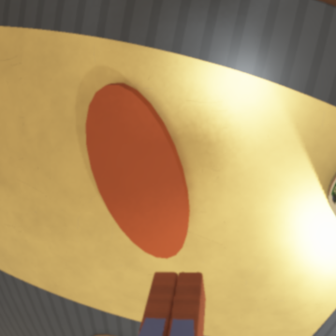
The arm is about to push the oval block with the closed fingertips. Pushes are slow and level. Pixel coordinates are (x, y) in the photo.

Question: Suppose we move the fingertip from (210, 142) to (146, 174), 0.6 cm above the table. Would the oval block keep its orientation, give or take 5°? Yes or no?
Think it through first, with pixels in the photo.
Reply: In the photo, it goes mostly left.
The center of mass is at (139, 179).
The push's line passes through the center of mass.
Pushing left, through the center of mass, slides it with almost no turn.
Answer: Yes
